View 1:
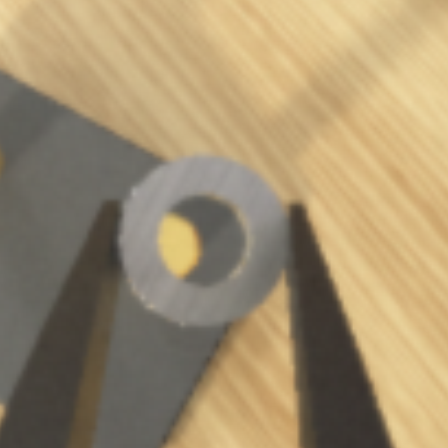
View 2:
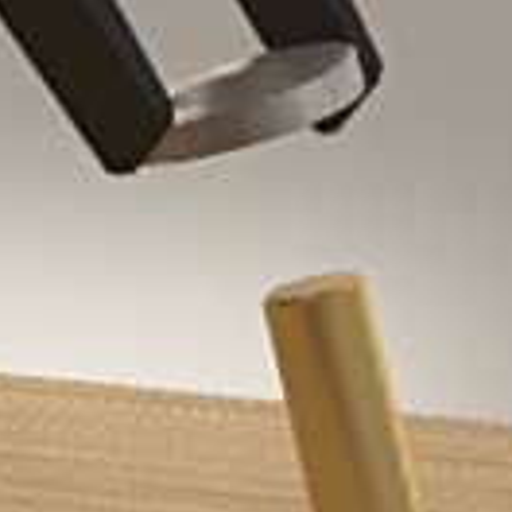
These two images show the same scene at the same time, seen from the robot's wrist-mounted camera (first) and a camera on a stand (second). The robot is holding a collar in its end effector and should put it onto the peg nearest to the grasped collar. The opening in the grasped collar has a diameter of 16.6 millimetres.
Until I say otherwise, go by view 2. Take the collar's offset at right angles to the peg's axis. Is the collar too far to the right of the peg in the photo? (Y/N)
N
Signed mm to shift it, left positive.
-3.5 mm
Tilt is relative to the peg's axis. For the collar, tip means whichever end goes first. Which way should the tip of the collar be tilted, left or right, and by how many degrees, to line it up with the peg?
Left, 3 degrees
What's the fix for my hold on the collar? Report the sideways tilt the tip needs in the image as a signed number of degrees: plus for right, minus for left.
-3°
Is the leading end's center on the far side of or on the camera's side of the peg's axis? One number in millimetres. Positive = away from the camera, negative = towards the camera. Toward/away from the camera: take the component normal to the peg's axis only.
-2.6
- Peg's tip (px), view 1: (168, 246)
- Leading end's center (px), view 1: (201, 241)
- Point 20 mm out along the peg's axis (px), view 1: (175, 240)
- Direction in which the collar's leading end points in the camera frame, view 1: [-0.19, 0.05, 0.98]
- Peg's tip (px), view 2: (312, 284)
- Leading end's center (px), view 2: (243, 123)
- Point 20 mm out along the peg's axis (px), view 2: (274, 127)
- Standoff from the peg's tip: 21.8 mm
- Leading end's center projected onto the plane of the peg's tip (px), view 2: (284, 295)
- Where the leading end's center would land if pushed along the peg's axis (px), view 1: (190, 247)
